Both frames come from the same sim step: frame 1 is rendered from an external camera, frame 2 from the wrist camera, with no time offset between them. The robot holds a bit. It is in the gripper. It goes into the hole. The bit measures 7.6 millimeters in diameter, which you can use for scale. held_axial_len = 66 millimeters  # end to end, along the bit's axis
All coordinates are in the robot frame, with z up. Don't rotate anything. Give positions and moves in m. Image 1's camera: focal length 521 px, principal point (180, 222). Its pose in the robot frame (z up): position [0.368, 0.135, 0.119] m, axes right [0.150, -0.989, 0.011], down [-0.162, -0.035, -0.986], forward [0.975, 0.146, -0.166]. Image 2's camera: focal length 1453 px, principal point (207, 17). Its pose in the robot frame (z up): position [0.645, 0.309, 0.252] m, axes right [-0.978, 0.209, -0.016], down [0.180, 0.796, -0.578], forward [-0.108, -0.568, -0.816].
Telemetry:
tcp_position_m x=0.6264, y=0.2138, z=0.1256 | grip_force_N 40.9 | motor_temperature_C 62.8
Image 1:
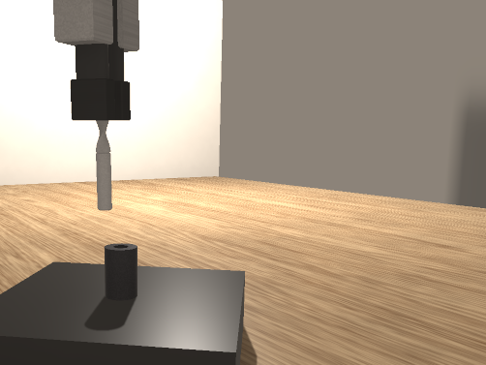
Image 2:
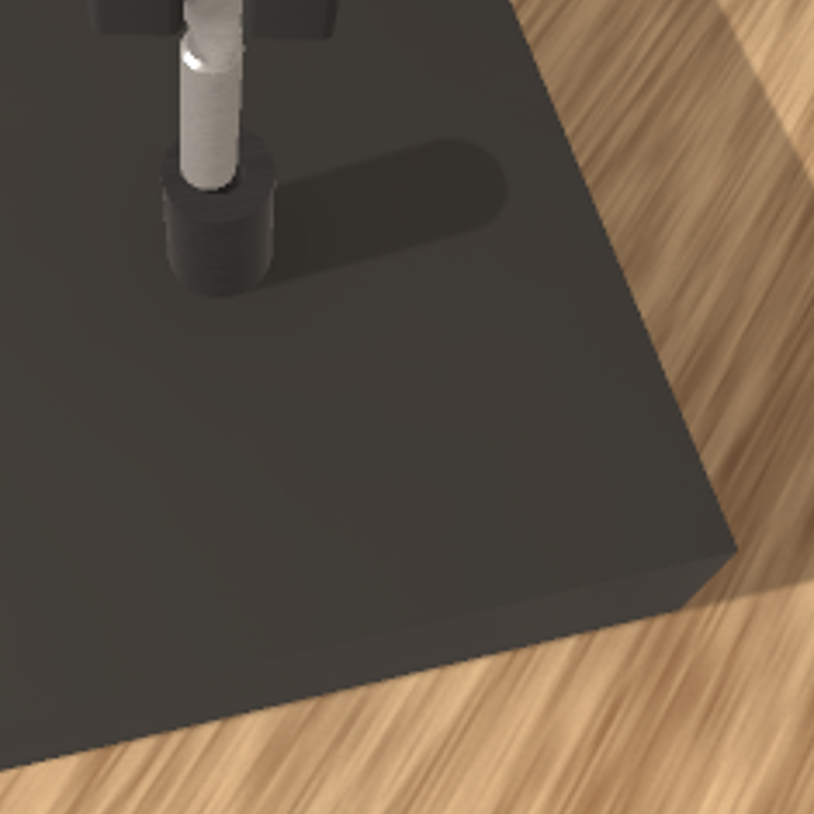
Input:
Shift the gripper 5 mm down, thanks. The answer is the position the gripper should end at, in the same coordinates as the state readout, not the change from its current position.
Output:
x=0.6264, y=0.2138, z=0.1206
